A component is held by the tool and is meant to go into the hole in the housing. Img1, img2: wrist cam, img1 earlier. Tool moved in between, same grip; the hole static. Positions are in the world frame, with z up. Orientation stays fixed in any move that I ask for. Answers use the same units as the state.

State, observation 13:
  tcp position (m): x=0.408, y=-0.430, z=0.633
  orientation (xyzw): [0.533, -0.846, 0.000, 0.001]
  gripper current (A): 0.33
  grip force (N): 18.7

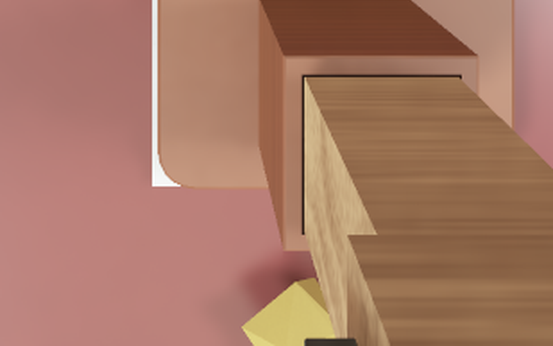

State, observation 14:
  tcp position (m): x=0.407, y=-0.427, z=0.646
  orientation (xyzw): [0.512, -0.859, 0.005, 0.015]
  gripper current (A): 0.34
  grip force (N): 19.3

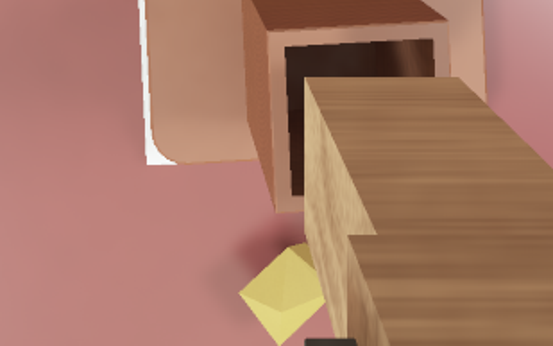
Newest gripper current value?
0.34 A
